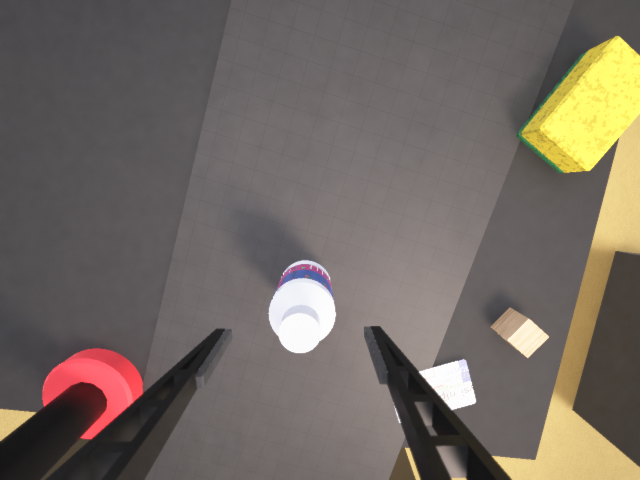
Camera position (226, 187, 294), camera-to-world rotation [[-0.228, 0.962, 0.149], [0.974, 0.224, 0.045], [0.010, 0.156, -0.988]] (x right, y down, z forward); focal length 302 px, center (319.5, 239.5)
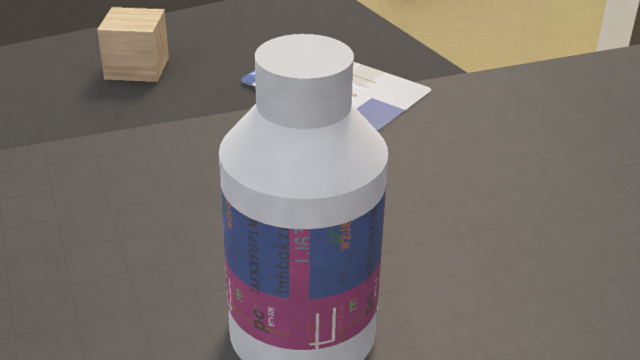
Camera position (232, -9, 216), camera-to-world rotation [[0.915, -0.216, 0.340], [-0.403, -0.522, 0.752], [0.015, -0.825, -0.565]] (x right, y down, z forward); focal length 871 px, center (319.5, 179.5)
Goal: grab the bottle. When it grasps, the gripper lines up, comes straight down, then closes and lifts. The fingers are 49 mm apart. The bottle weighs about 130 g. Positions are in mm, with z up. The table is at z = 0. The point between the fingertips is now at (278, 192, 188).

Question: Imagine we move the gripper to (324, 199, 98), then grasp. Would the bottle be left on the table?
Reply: No

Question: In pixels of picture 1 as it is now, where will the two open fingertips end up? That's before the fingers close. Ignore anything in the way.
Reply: (267, 336) and (338, 334)

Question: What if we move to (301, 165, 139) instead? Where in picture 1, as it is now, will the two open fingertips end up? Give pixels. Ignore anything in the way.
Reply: (202, 319) and (292, 318)
